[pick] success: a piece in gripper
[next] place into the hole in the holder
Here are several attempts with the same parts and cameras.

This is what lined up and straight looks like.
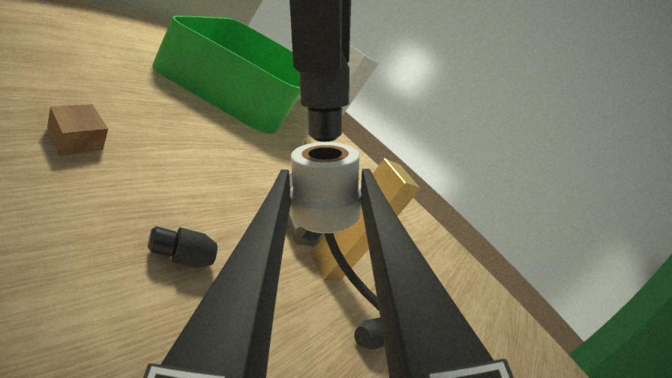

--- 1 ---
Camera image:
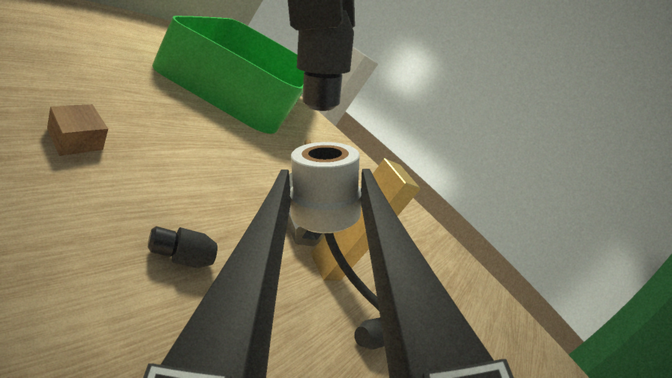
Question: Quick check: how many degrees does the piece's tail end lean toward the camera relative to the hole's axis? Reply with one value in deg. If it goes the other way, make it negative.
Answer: 5
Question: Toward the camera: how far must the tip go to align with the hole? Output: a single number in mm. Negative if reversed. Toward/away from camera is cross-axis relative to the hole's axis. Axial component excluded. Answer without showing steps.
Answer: -7.4
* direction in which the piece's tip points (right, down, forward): [-0.08, 0.84, 0.54]

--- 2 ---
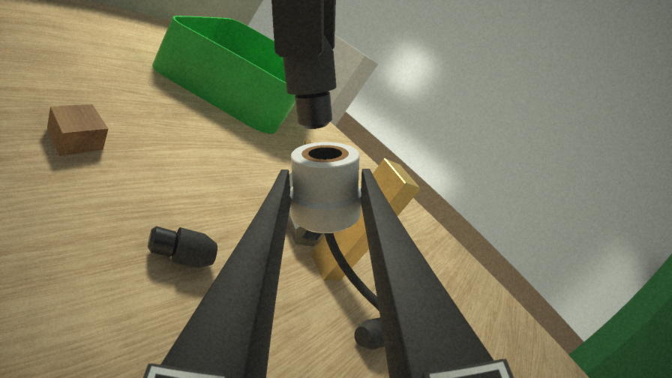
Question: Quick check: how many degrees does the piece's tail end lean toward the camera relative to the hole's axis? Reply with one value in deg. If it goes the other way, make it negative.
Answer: 0
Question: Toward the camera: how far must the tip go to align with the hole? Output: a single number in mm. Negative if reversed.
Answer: -1.2
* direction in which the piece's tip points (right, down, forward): [0.08, 0.88, 0.47]

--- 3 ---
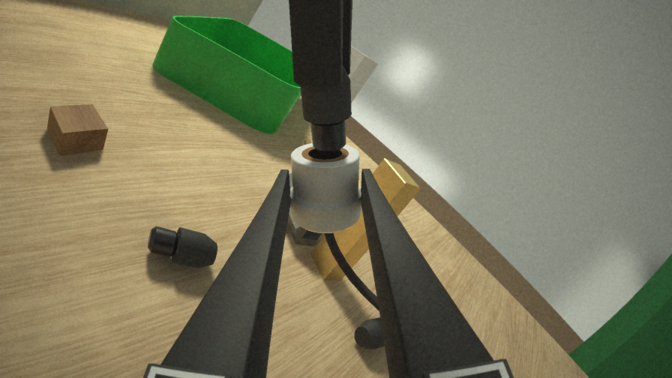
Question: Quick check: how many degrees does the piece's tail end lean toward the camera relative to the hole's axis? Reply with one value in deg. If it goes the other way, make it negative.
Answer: 7
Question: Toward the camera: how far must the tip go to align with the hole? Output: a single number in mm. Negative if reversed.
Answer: 0.4
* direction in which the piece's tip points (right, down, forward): [0.05, 0.82, 0.57]

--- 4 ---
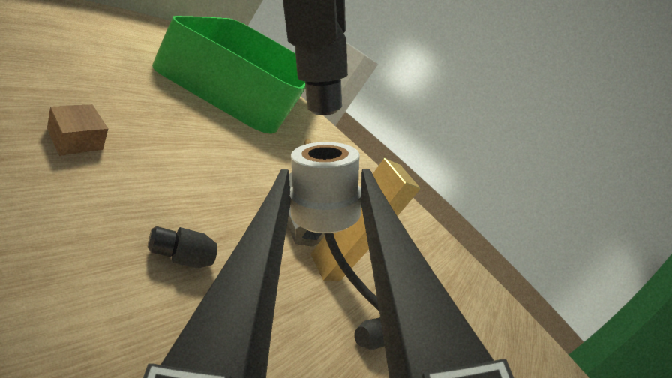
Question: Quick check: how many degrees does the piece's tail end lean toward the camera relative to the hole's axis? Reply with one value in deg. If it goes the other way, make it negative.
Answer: 6
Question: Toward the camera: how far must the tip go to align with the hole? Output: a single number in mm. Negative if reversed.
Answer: 0.0
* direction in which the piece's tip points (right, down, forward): [0.05, 0.83, 0.55]

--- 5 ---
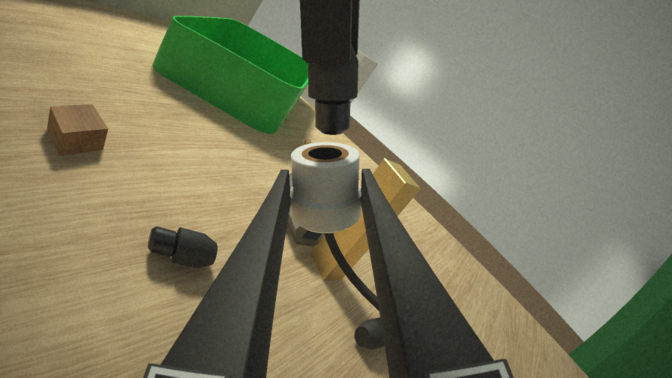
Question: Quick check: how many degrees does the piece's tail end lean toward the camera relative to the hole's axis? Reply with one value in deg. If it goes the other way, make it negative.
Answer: 1
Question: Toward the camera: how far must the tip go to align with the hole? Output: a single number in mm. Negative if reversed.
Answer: -0.7
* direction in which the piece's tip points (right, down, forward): [-0.01, 0.88, 0.48]

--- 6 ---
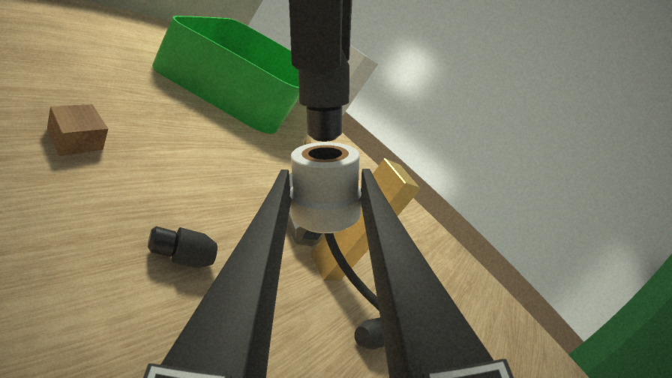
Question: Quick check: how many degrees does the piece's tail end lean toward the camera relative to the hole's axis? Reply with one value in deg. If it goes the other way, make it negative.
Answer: 1
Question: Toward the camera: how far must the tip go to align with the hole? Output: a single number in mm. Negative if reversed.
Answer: -2.9
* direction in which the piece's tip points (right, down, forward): [0.00, 0.88, 0.48]

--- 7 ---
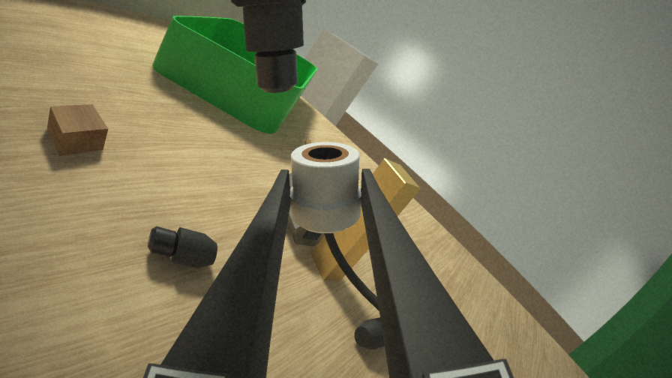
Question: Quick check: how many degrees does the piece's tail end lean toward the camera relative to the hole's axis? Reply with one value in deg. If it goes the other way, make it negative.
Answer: 5
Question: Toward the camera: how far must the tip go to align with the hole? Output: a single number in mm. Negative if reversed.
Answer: -13.8
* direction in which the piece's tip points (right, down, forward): [0.01, 0.84, 0.54]
